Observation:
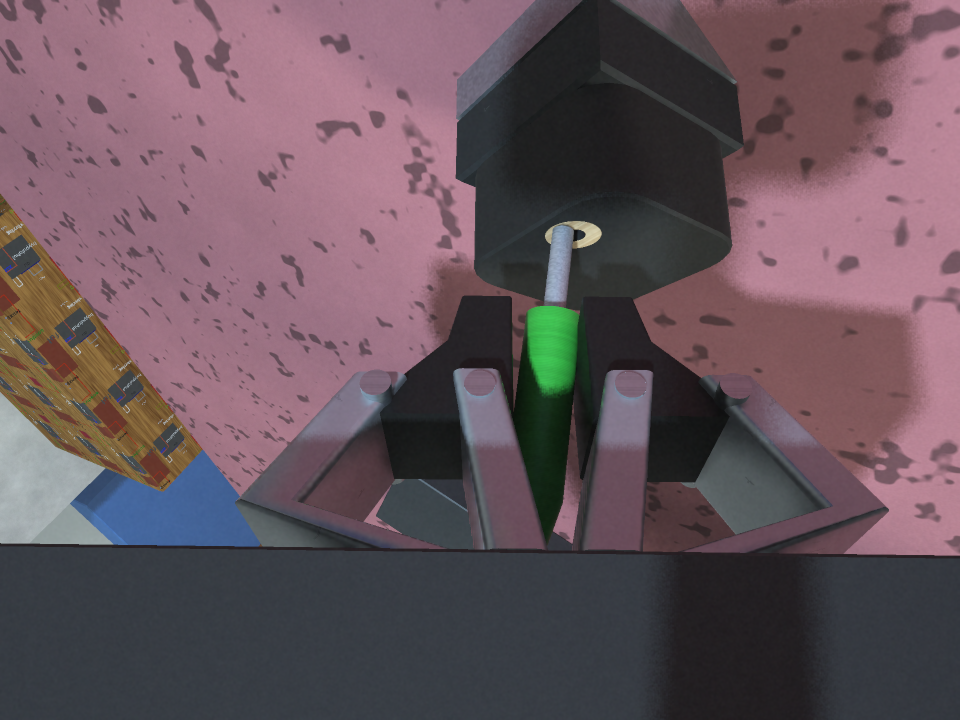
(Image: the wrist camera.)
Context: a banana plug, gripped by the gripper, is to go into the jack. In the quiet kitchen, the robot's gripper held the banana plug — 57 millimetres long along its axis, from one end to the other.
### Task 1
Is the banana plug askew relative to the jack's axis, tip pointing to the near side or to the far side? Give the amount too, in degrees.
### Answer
far side, 1°
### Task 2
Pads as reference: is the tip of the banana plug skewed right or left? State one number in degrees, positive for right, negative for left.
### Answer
7
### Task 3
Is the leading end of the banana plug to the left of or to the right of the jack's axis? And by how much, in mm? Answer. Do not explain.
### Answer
left, 1.7 mm
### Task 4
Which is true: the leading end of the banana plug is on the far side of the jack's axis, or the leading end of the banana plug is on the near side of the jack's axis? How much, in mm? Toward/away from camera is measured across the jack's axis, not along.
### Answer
near side, 3.4 mm
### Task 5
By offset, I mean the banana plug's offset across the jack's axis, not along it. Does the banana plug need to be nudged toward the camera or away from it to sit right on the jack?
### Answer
Away from it
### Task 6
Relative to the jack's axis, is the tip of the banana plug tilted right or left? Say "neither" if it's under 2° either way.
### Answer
right
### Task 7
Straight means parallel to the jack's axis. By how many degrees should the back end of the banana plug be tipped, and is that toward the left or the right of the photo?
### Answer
7°, toward the right.
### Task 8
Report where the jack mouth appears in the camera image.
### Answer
x=573, y=235
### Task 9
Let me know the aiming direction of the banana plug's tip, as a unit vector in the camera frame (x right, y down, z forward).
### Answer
[0.14, -0.94, 0.31]
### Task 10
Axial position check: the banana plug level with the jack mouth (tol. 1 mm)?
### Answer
yes
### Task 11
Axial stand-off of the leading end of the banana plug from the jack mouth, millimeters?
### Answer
0.3 mm
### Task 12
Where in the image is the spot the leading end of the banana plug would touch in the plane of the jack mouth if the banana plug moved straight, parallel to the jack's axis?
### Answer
x=563, y=226
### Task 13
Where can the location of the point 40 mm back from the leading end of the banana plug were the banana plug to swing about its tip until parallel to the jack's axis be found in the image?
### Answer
x=569, y=439
